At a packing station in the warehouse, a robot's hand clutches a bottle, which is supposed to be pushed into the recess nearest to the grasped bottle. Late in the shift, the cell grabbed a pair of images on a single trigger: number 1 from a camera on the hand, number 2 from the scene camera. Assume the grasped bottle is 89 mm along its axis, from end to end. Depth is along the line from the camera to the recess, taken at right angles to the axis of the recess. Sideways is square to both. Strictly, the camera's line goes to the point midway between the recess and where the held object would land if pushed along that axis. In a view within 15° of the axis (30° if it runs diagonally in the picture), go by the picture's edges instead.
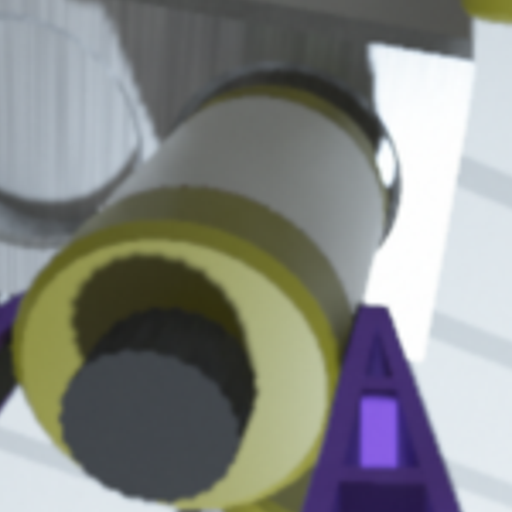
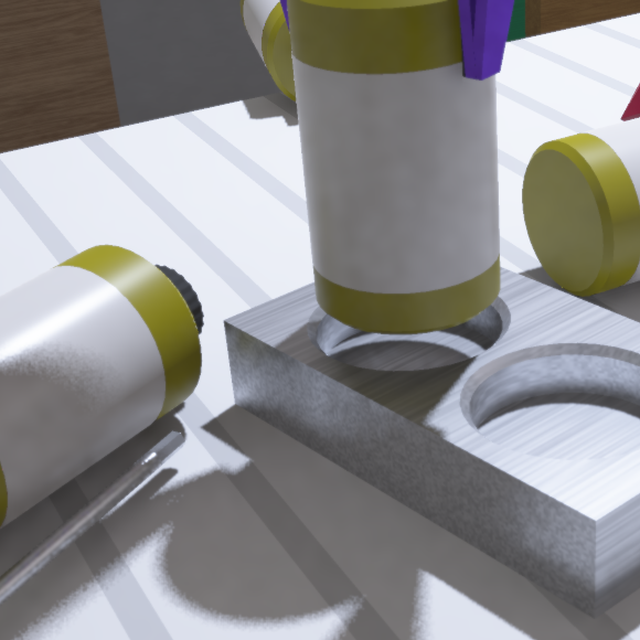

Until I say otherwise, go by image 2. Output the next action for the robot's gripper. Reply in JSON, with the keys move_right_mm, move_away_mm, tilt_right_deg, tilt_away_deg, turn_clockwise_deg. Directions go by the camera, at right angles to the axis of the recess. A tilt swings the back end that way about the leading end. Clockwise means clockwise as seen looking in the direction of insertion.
{"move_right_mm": -0.3, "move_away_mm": 0.0, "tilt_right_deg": 0, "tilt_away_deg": 0, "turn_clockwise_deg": 0}
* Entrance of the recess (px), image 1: (284, 182)
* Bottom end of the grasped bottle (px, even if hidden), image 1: (277, 193)
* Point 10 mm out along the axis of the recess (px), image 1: (276, 198)
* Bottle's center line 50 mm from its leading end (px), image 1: (220, 298)
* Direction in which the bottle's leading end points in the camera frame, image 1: [0.02, -0.44, 0.90]
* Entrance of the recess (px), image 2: (408, 320)
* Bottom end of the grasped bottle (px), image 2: (408, 295)
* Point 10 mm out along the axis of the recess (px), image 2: (406, 283)
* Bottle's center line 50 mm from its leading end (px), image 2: (396, 92)
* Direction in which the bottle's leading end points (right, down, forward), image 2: [0.05, 0.86, 0.51]
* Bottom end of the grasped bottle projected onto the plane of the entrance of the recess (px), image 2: (410, 320)
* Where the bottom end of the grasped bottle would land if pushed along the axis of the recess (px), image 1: (283, 182)
